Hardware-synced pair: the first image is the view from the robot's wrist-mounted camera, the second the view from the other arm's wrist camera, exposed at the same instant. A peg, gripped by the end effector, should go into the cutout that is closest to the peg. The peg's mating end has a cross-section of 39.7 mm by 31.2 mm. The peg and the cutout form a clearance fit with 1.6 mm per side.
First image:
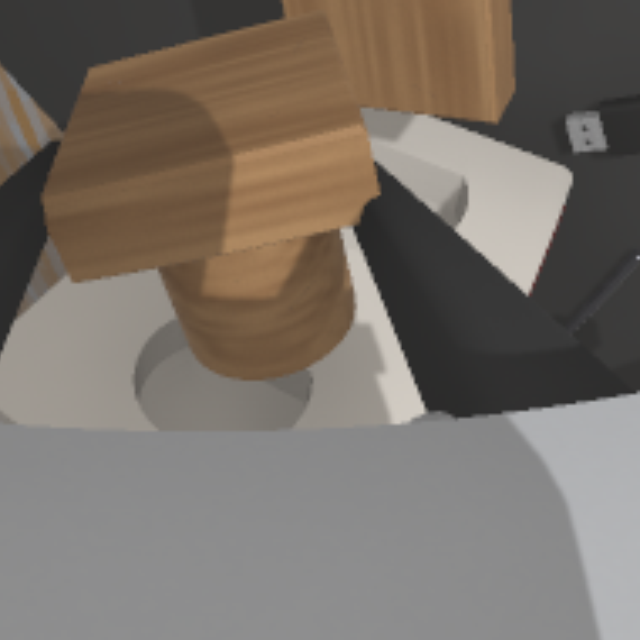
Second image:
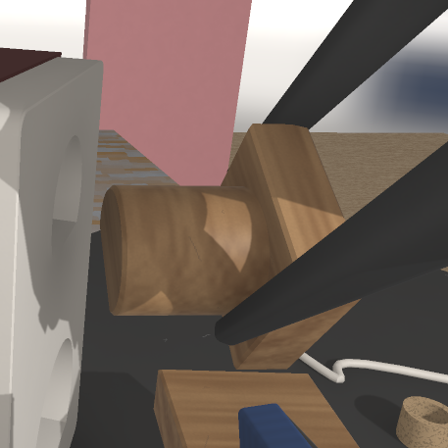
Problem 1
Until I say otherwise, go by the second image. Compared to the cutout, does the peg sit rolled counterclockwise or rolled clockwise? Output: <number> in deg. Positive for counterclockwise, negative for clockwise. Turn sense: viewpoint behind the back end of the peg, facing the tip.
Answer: +35
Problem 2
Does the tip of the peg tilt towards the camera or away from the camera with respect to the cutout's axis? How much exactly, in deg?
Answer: 17 degrees towards
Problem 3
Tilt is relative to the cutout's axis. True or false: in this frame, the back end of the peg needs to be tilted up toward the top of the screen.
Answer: False
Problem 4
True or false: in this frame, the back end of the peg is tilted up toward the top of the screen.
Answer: True
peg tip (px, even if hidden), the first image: (271, 319)
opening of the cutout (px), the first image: (223, 376)
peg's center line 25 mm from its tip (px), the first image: (245, 236)
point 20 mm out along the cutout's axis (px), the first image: (224, 327)
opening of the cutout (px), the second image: (68, 203)
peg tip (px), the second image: (109, 249)
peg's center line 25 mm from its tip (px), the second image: (189, 249)
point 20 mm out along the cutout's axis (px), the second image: (131, 211)
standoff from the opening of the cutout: 14.9 mm
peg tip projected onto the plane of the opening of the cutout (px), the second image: (62, 242)
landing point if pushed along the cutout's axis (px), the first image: (267, 355)
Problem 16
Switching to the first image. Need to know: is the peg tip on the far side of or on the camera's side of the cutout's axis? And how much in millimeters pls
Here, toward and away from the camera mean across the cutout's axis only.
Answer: 7.0 mm to the far side
